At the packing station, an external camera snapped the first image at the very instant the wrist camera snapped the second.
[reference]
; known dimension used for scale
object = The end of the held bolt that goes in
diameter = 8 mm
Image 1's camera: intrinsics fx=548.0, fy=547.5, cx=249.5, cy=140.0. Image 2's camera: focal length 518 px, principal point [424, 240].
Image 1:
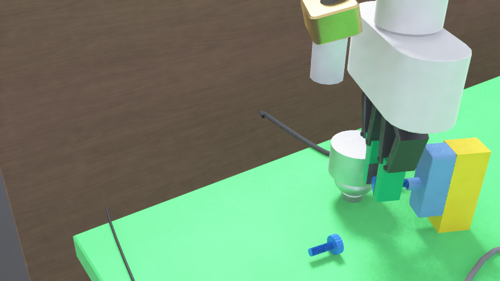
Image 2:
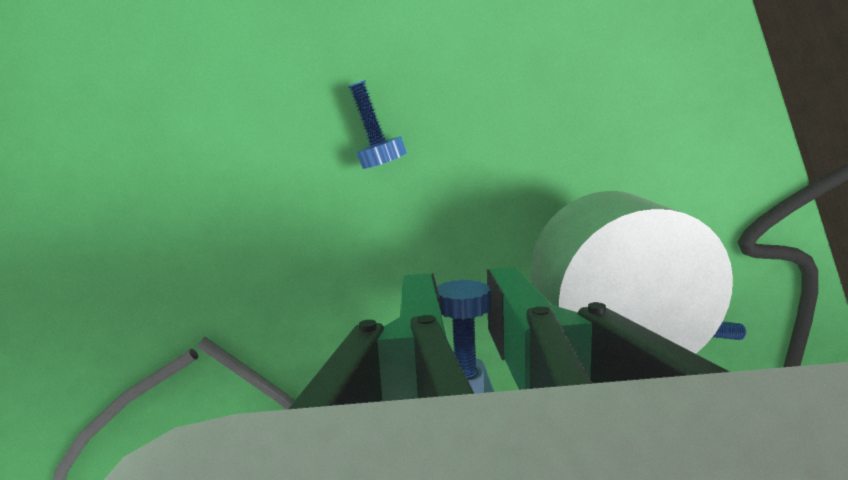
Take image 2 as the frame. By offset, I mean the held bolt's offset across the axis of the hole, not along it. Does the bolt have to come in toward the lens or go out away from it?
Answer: out
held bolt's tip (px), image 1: [406, 182]
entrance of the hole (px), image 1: [406, 184]
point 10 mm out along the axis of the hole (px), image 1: [396, 185]
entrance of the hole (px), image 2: [466, 372]
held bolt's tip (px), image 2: [465, 372]
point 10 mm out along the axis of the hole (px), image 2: [465, 346]
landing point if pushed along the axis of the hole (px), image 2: [465, 375]
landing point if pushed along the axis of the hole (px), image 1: [407, 182]
